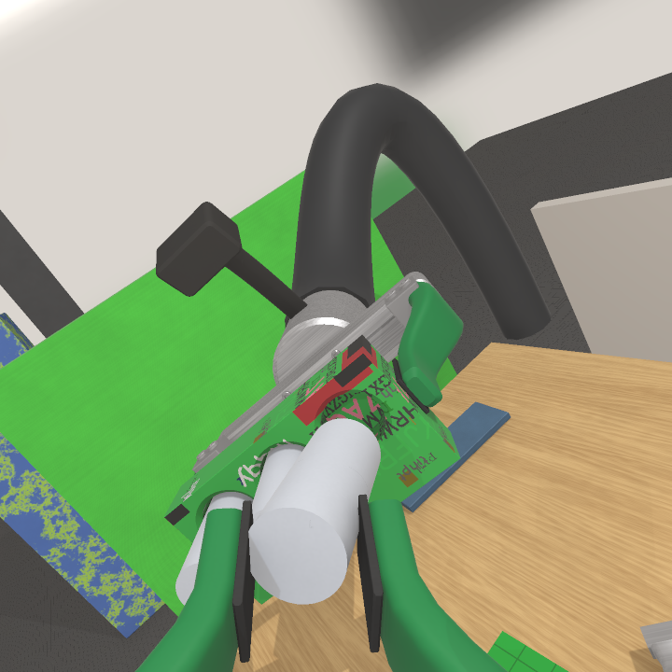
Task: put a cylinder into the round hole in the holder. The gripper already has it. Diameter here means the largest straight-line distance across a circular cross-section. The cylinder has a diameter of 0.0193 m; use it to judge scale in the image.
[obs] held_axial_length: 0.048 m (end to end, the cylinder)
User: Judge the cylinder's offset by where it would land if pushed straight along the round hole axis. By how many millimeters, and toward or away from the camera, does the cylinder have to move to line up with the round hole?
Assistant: 8.5 mm away from the camera.
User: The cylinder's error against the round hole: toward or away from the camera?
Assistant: Toward
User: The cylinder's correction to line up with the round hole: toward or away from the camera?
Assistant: Away
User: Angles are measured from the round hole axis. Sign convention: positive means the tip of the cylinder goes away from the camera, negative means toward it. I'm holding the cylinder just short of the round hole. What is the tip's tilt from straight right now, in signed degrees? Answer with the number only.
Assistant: 6
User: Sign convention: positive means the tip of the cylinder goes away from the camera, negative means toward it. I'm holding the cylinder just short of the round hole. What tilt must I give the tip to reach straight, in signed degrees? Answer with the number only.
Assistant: -6
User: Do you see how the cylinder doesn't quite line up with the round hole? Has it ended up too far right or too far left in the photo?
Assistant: It's ended up too far left.
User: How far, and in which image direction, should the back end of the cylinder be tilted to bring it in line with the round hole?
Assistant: 10° to the right
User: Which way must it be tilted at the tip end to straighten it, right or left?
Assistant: left
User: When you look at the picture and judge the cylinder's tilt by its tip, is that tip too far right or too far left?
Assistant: The tip is too far right.
